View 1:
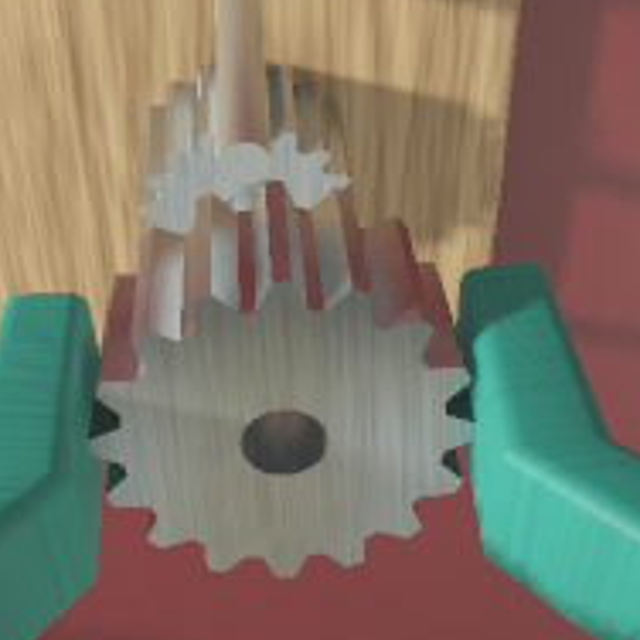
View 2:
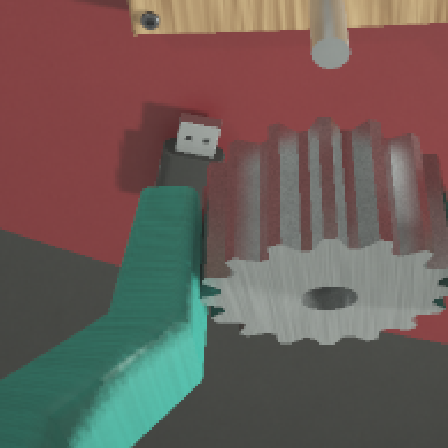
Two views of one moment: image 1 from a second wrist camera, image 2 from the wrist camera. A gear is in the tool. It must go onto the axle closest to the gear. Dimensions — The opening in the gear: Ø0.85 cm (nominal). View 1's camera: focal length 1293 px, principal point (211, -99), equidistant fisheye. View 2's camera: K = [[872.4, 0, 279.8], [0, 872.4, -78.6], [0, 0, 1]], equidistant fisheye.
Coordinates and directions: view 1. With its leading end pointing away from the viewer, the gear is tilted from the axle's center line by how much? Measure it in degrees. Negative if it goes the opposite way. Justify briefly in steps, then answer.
If it were straight, the gear would be seen about 48° from end-on
It's seen about 34° from end-on
Its rear end leans 48 - 34 = 14° toward the viewer, so its leading end points away from the viewer
So: 14

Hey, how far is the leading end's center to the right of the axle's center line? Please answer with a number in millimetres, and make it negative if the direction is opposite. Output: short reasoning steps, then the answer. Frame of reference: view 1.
Leading end at (276, 331), axle at (244, 163)
Gap along the axis ≈ 32.3 mm
Pushed straight on, it lands at (265, 145)
Its miss has a component of 21.7 px to the right
Scale that way ≈ 7.71 px/mm
Offset = 21.7 / 7.71 = 2.8 mm
So: 2.8

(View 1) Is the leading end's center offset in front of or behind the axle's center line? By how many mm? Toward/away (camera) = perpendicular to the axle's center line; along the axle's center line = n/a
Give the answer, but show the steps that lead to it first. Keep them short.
View 1: leading end at (276, 331), axle at (244, 163)
View 2: leading end at (323, 187), axle at (330, 53)
Let g be the gap along the axis, d the offset away from view 1's camera, and s the offset to the right in view 1
s ≈ 2.8 mm
In view 1 it looks 18.8 mm out along the axis: 0.65 g + 0.76 d - 0.01 s = 18.8
In view 2 it looks 21.2 mm out along the axis: 0.59 g - 0.81 d - 0.04 s = 21.2
Solving: g = 32.3 mm, d = -2.8 mm
So: In front, 2.8 mm
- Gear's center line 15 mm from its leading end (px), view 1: (282, 414)
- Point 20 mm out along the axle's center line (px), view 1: (248, 272)
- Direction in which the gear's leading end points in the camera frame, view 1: [0.00, -0.26, 0.96]
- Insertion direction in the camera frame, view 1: [0.00, -0.48, 0.88]
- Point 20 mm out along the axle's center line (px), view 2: (337, 122)
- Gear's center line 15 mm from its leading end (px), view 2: (327, 270)
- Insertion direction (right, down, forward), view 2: [0.00, -0.46, 0.89]
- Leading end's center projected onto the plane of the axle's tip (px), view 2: (316, 66)

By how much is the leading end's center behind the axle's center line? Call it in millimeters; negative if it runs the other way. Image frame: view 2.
2.8

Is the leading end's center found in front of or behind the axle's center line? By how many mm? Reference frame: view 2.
Behind, 2.8 mm

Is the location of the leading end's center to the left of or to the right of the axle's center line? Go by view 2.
Left

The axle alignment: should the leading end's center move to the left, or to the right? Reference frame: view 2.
Right
